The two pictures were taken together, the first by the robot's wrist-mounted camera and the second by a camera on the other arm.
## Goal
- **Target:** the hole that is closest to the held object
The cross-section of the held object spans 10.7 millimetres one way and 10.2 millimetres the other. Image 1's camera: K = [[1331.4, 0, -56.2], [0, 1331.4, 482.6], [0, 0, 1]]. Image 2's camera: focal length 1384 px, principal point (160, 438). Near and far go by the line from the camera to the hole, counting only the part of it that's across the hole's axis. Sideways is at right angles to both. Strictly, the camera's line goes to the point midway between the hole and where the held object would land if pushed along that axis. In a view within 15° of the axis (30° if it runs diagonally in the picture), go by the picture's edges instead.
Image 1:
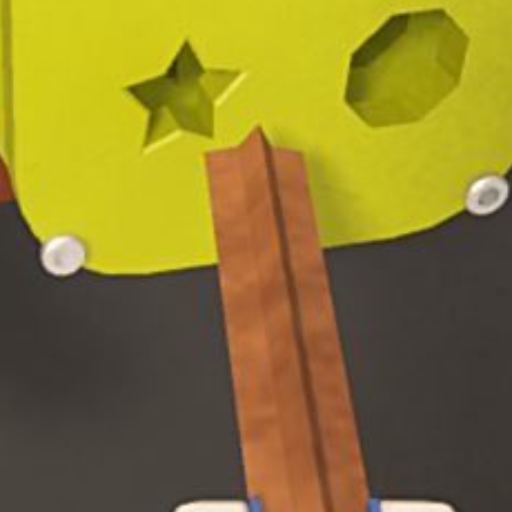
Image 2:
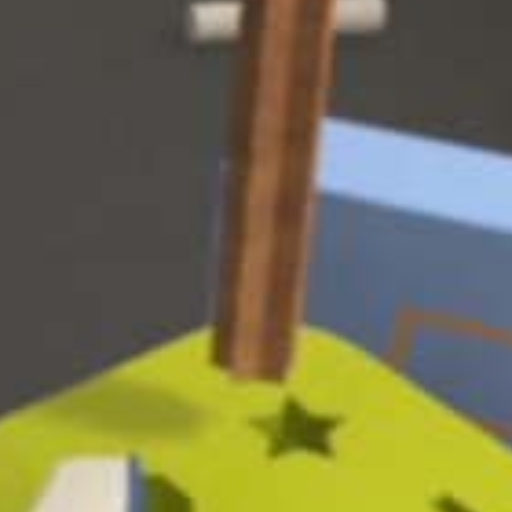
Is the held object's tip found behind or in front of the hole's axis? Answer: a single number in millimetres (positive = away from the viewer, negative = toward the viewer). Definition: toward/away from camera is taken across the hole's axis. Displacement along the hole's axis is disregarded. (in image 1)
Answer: 5.6
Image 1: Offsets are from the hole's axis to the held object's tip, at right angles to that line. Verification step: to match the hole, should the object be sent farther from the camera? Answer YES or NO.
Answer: NO
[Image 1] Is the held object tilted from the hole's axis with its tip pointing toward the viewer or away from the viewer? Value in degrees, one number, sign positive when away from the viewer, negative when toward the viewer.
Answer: -4
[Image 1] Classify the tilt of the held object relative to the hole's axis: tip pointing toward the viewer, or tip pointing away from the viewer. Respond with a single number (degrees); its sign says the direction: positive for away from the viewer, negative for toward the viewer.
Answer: -4
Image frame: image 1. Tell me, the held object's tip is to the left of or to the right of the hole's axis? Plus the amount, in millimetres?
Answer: 2.5 mm right
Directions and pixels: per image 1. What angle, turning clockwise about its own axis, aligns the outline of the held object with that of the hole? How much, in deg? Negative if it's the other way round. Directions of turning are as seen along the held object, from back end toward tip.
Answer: -1
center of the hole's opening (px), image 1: (183, 100)
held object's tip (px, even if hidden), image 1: (249, 160)
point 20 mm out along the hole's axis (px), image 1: (241, 193)
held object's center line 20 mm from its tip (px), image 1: (271, 297)
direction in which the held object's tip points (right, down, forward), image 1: [0.02, -0.83, 0.56]
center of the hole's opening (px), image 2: (294, 427)
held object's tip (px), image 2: (253, 373)
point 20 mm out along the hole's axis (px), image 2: (314, 295)
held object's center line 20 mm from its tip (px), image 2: (269, 211)
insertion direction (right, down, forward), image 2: [-0.05, 0.77, 0.64]
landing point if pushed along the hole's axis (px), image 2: (246, 428)
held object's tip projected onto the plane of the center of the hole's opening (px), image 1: (224, 121)
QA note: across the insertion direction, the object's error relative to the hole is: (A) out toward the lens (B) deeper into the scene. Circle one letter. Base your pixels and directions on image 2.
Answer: A
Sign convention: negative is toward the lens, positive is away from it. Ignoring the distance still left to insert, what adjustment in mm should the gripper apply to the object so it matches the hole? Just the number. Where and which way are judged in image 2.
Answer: 1.5
